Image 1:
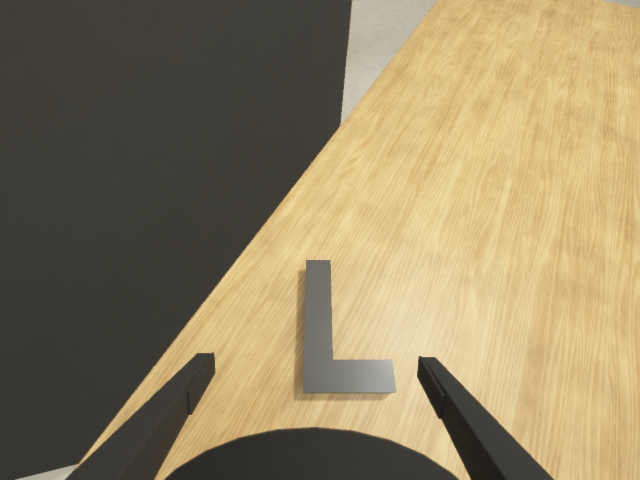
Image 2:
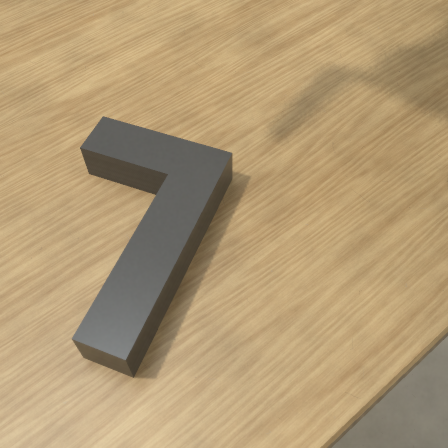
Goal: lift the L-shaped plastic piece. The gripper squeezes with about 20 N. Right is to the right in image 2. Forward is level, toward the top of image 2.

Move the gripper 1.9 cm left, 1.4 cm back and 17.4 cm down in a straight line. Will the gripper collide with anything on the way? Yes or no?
Yes
